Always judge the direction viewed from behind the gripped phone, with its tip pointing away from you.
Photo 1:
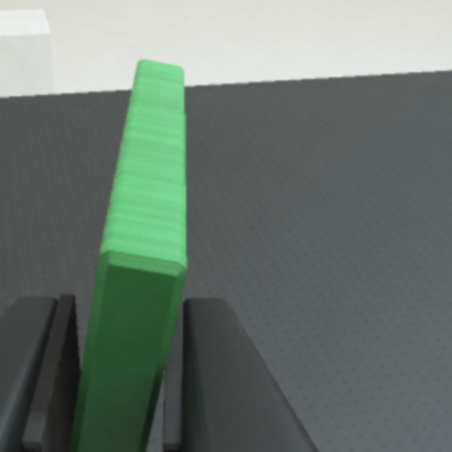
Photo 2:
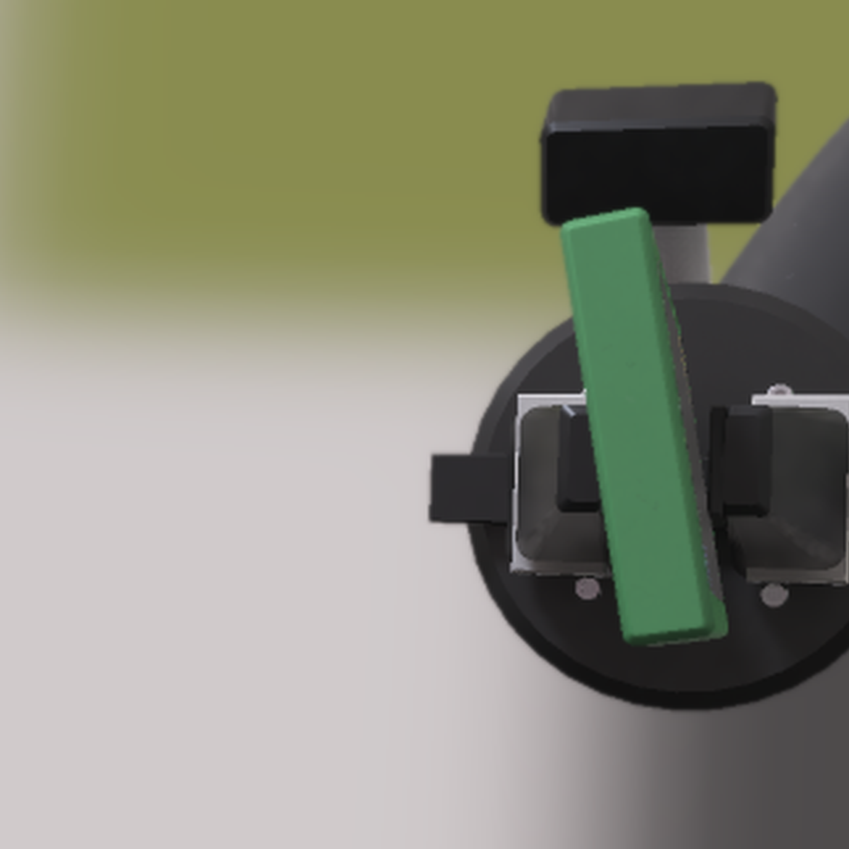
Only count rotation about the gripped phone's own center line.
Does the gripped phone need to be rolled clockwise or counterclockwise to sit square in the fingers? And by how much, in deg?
10° counterclockwise
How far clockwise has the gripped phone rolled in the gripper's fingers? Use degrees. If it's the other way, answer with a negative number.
10
